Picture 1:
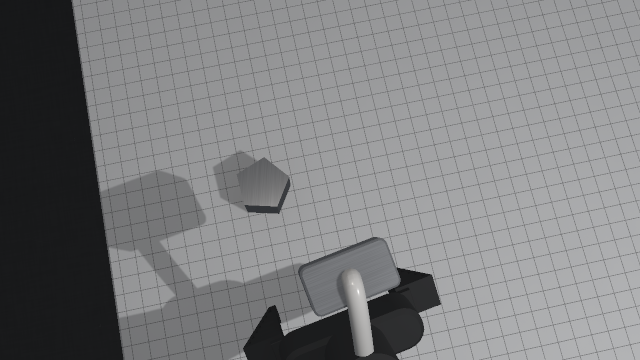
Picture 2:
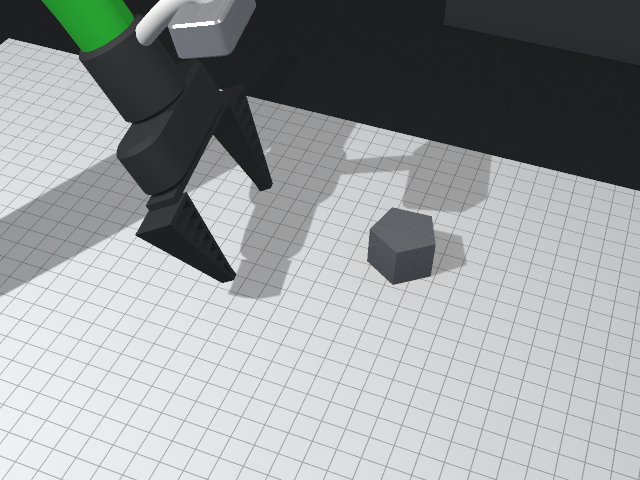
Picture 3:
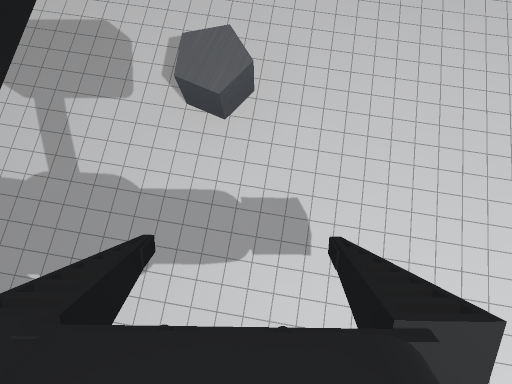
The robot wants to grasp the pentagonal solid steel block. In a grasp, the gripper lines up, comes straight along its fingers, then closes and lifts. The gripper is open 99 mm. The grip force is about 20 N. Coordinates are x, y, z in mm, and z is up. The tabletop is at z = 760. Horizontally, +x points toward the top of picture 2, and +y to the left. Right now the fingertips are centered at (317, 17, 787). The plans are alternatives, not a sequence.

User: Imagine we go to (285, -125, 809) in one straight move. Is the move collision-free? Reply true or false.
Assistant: true

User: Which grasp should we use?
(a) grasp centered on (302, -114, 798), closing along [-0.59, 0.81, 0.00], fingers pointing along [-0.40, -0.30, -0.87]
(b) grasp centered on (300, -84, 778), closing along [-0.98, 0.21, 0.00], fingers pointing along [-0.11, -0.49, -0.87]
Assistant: (b)

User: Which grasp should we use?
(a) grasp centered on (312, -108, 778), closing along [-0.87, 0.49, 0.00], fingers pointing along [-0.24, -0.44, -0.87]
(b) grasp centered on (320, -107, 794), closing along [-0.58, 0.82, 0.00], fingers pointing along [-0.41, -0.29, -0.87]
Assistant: (a)

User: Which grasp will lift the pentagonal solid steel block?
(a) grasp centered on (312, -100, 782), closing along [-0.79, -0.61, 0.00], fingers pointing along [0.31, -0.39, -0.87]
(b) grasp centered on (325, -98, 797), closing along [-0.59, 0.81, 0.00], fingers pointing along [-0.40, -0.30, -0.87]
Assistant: (a)

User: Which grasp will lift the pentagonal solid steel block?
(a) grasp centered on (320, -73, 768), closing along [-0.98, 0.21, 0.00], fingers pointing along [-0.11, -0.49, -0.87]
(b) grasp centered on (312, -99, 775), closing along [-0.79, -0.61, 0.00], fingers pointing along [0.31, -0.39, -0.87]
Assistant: (b)

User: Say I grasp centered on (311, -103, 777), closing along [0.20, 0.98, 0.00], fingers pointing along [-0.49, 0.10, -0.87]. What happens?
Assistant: It's held firmly, and lifts cleanly.
